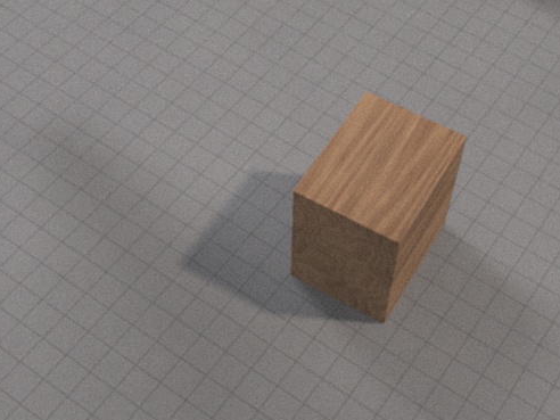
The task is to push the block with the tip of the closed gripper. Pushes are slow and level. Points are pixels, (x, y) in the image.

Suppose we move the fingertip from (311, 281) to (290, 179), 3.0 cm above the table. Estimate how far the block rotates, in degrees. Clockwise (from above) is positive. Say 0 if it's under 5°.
38
